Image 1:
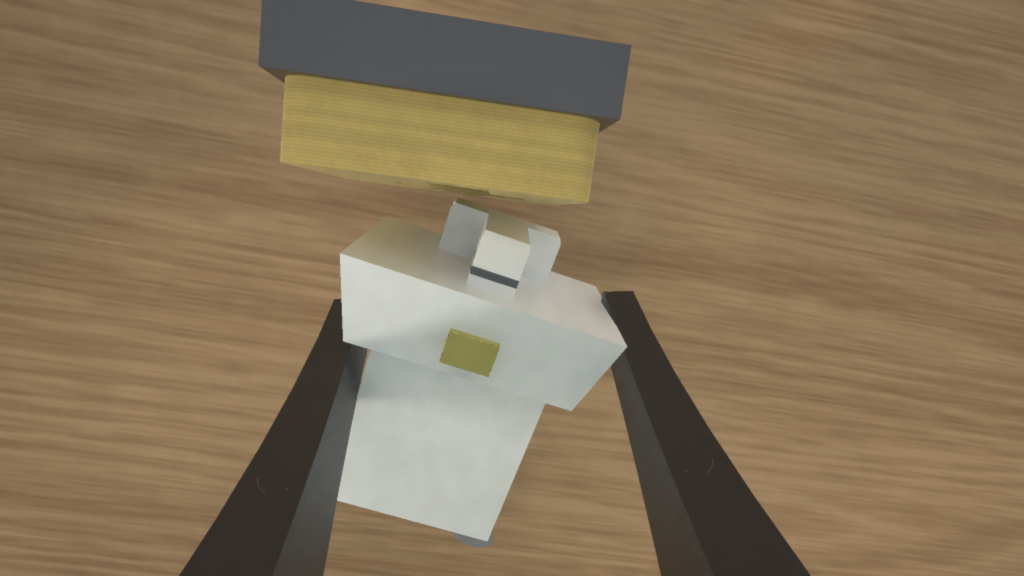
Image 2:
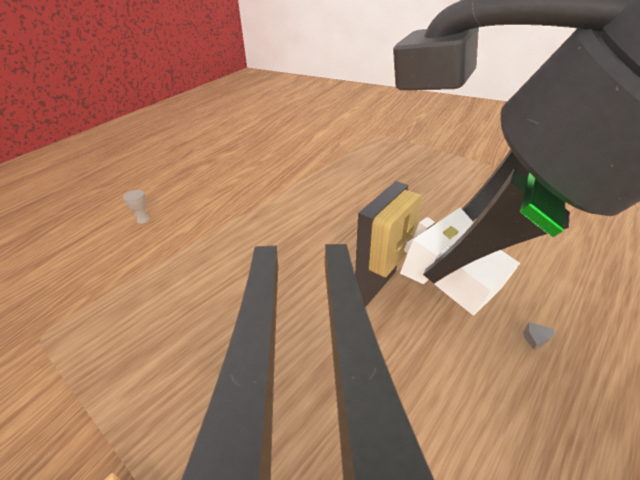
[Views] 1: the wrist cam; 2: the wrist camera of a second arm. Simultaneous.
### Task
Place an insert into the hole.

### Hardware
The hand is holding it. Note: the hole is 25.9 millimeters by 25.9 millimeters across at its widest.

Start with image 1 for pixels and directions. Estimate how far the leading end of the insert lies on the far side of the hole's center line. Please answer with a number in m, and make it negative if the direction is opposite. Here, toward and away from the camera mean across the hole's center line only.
+0.0053
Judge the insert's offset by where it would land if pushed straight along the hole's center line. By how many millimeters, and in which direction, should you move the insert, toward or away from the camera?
5.3 mm toward the camera
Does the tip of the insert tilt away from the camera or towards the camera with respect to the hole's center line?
towards
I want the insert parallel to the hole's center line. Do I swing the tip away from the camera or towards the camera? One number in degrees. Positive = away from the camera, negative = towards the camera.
+10
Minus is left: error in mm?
10.2 mm
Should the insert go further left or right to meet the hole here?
left
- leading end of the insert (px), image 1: x=508, y=224
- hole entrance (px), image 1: x=462, y=190
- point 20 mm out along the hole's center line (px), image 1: x=451, y=289
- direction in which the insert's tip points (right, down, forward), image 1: [0.33, -0.90, -0.29]
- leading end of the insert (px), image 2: x=418, y=231
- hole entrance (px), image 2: x=406, y=230
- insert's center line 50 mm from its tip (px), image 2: x=474, y=273
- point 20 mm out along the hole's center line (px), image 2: x=431, y=240
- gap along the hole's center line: 0.0057 m
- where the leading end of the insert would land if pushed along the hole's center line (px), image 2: x=411, y=228
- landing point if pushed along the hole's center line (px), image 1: x=511, y=197
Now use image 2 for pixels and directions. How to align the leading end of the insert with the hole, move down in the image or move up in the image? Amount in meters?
down, 0.0024 m
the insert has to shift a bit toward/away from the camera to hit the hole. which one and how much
toward, 11.2 mm
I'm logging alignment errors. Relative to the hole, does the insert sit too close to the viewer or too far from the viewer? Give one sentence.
It sits too far from the viewer.
